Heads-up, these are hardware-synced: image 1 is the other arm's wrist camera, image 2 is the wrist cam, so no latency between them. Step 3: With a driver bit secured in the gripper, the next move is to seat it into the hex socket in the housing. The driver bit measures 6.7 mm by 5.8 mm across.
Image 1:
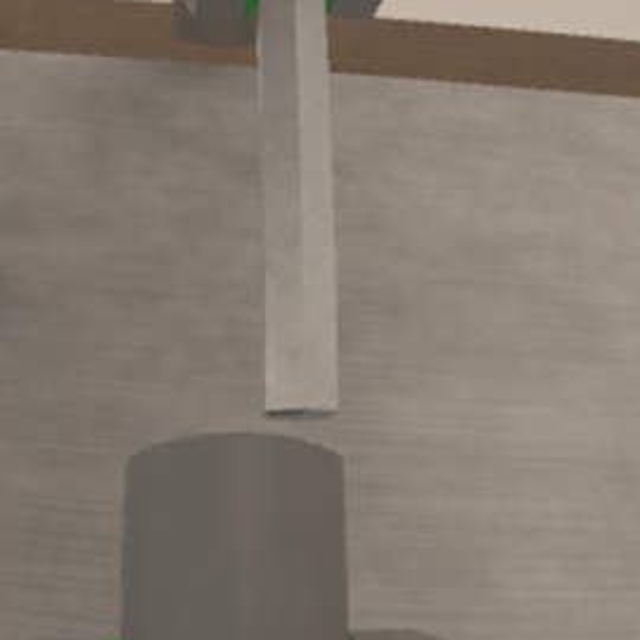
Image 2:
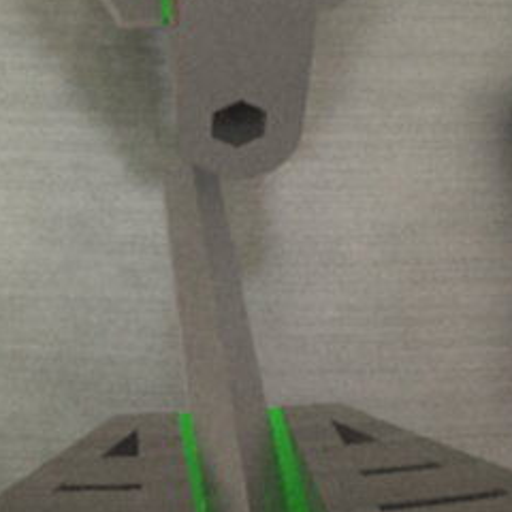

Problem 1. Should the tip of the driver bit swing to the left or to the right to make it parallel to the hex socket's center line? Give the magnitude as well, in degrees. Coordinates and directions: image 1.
1 degree right
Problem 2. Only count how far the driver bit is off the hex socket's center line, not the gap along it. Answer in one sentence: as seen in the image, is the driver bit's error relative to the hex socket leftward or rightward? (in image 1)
Its error is rightward.
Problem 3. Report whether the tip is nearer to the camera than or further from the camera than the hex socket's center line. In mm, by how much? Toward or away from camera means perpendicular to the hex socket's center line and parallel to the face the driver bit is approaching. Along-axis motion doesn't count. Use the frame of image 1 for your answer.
1.8 mm further
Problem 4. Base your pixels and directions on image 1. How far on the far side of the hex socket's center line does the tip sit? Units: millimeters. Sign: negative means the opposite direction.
+1.8
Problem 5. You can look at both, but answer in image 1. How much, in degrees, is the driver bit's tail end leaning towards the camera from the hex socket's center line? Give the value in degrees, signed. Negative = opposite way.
+13
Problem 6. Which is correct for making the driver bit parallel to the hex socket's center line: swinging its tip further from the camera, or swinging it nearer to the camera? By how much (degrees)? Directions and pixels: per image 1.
13 degrees nearer
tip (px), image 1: [299, 417]
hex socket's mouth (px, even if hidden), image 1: [225, 516]
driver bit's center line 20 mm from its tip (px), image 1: [295, 181]
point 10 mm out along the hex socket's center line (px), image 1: [225, 396]
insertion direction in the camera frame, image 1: [-0.04, 0.84, -0.54]
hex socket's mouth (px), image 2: [238, 124]
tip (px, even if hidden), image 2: [190, 187]
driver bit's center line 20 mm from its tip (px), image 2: [208, 299]
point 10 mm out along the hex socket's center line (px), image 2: [249, 186]
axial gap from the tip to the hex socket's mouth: 8.6 mm
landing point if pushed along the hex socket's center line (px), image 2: [184, 134]
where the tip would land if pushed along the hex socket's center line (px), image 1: [301, 520]
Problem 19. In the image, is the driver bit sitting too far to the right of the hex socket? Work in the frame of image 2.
No
